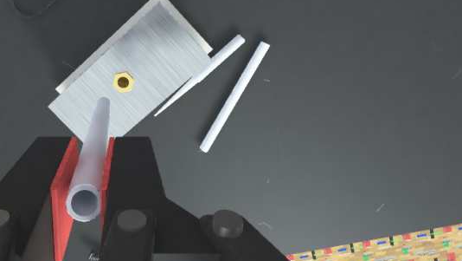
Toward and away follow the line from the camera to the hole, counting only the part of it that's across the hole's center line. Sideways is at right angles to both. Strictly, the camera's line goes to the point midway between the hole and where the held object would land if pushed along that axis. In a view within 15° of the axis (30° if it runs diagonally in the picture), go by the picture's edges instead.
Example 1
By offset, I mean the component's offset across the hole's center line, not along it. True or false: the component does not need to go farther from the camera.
False

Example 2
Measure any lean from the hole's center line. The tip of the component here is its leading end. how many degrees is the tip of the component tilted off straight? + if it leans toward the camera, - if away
-11.2°

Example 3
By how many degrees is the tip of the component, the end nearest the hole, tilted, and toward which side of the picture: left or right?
3.3° to the left

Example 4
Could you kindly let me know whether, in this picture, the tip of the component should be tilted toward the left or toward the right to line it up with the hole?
The tip should be tilted toward the right.

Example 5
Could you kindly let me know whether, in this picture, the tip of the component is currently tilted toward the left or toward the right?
The tip is tilted toward the left.

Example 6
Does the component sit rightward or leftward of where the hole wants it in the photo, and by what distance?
Leftward, 6 mm
